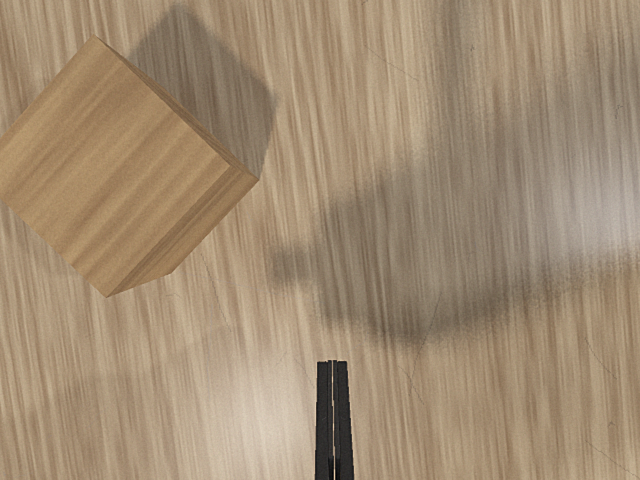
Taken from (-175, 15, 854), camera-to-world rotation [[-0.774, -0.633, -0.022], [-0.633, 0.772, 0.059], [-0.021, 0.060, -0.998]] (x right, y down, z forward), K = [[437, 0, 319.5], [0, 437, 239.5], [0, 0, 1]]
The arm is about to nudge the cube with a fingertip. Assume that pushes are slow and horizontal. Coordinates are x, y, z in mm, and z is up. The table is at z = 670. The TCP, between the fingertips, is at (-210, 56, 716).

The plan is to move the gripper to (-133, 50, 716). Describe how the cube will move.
It slides along with almost no turn.

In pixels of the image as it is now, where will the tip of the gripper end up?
(157, 214)
